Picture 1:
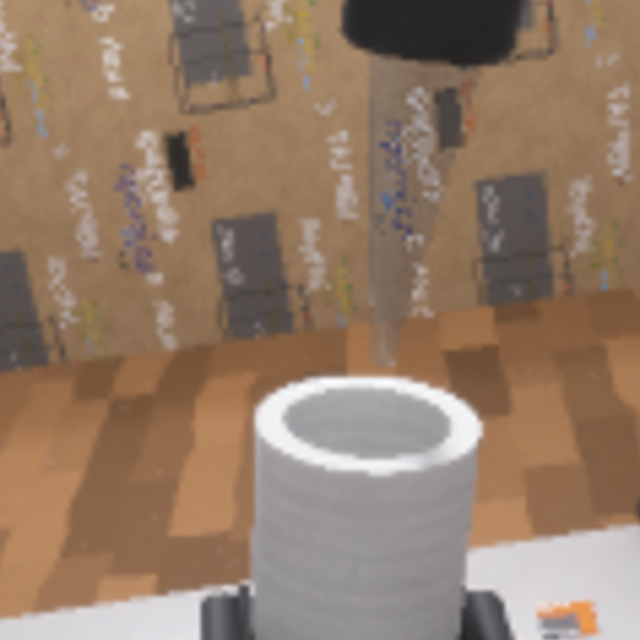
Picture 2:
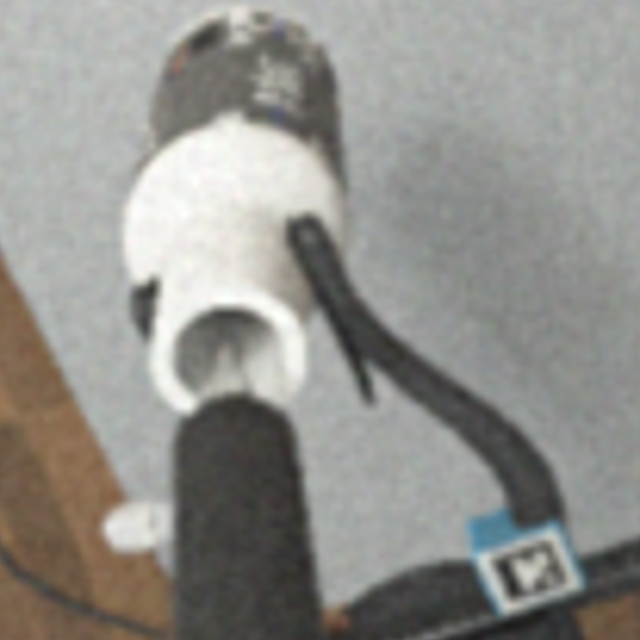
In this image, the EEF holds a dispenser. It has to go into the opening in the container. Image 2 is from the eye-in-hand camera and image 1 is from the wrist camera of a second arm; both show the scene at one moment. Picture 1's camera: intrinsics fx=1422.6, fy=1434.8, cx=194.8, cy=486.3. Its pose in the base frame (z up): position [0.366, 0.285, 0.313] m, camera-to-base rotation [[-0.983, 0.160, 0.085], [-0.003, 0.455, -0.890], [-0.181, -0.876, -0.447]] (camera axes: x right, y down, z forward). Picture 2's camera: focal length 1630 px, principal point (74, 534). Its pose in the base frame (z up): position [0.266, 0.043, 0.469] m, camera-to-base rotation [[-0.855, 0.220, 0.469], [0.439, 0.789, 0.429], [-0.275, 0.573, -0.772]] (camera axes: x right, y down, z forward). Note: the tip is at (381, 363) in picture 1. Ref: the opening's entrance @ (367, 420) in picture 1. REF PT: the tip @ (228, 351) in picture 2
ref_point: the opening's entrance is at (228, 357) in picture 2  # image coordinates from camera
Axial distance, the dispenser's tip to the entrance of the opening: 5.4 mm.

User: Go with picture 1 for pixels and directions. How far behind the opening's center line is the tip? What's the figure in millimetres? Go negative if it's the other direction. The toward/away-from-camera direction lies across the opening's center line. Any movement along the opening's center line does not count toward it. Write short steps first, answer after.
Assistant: Picture 1: tip at (381, 363), opening at (367, 420)
Picture 2: tip at (228, 351), opening at (228, 357)
Let g be the gap along the axis, d the offset away from picture 1's camera, and s the offset to the right in picture 1
s ≈ 1.1 mm
In picture 1 it looks 6.3 mm out along the axis: 0.91 g + 0.42 d = 6.3
In picture 2 it looks -0.9 mm out along the axis: 0.44 g - 0.85 d - 0.3 s = -0.9
Solving: g = 5.3 mm, d = 3.4 mm
Final answer: 3.4
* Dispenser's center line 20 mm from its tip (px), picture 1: (407, 182)
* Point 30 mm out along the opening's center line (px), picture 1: (384, 146)
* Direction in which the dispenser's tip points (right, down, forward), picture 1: [-0.08, 0.89, 0.44]
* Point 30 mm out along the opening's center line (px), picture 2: (221, 449)
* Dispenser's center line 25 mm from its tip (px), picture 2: (233, 420)
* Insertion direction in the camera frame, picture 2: [0.11, -0.53, 0.84]
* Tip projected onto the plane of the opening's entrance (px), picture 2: (229, 336)
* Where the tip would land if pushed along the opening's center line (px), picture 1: (378, 408)
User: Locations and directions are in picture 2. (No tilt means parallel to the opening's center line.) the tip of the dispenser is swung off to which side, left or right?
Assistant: left
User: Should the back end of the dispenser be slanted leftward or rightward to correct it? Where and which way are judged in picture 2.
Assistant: It should be slanted leftward.
